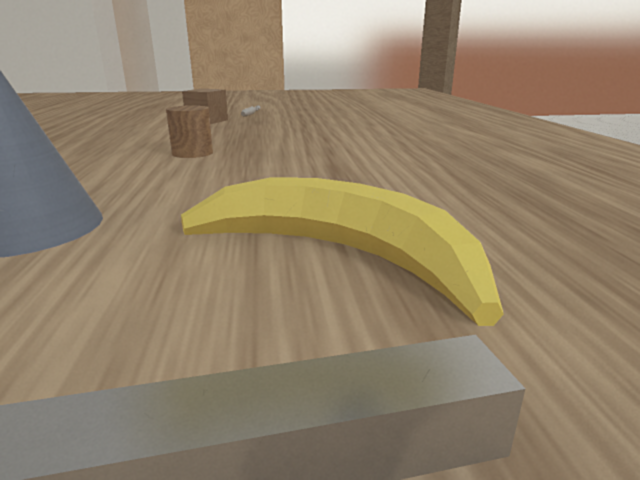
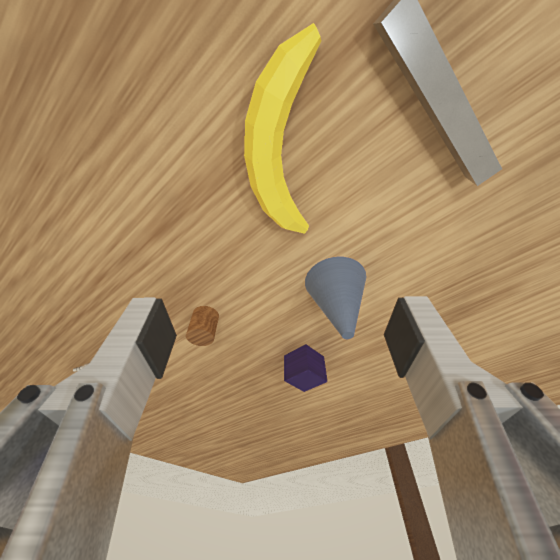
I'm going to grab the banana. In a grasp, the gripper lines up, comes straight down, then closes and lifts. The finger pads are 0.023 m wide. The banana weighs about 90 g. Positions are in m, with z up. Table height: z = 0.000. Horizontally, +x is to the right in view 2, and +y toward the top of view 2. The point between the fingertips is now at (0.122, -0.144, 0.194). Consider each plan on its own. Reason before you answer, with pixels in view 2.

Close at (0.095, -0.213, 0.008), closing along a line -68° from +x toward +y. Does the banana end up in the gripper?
Open fingertips: (235, 192) and (271, 259)
Their height above the table: 0.008 m
Way in: clear.
Between the pads: nothing. They close 0.007 m to the side of it.
Answer: No

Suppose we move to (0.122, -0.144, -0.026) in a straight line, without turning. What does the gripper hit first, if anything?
Path of the gripper's tip: (280, 317) to (279, 152)
Height above the table: 0.194 m to -0.026 m
After 0.195 m, a finger hits the table at (327, 172).
Answer: The table
